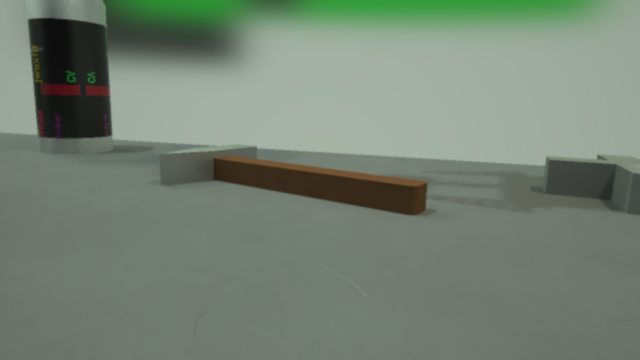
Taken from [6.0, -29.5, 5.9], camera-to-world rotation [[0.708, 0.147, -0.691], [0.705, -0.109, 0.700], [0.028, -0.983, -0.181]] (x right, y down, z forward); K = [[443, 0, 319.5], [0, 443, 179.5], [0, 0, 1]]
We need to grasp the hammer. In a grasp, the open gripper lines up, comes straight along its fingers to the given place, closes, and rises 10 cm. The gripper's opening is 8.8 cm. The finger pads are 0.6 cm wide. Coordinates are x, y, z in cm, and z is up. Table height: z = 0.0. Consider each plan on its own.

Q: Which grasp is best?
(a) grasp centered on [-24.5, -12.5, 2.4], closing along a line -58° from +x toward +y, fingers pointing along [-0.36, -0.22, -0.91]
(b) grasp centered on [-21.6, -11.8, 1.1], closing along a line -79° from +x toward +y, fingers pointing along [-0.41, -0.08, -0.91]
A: (b)
